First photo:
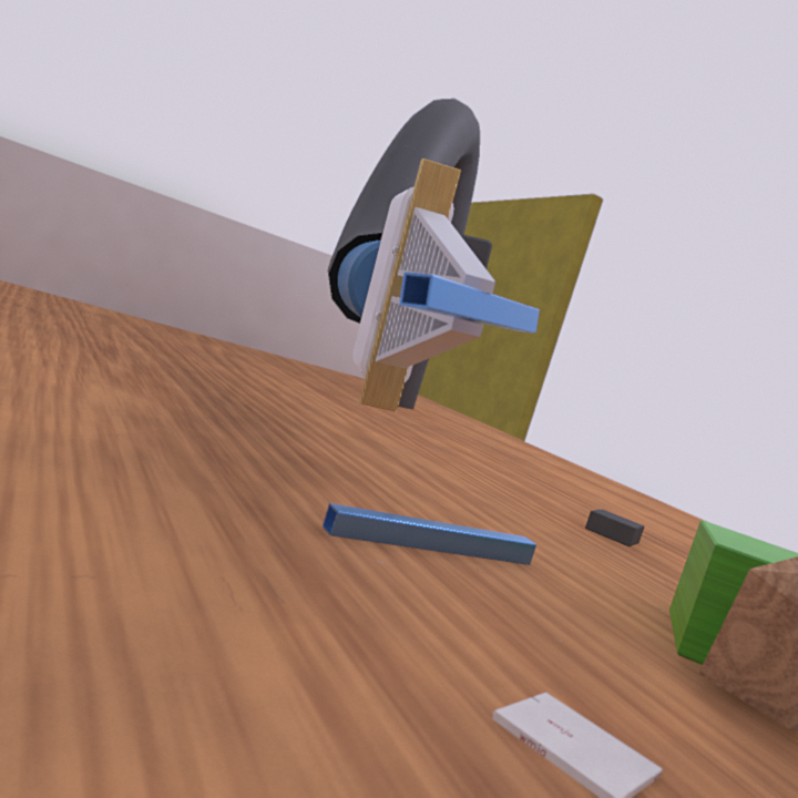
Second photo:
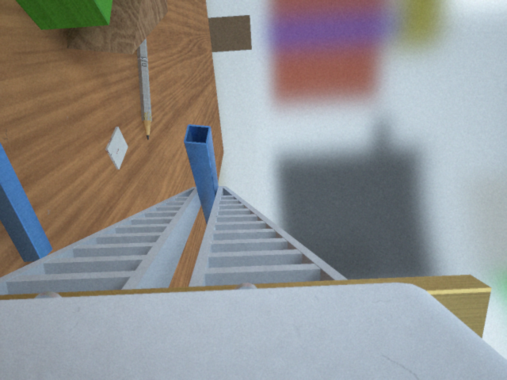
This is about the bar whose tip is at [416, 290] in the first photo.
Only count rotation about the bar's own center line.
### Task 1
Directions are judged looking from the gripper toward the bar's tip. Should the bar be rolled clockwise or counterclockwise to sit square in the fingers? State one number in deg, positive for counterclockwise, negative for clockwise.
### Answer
+7

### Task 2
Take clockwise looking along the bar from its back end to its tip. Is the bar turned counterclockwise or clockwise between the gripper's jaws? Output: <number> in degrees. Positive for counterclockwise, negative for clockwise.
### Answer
-7

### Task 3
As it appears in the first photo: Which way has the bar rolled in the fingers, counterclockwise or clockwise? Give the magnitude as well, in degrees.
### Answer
7 degrees counterclockwise
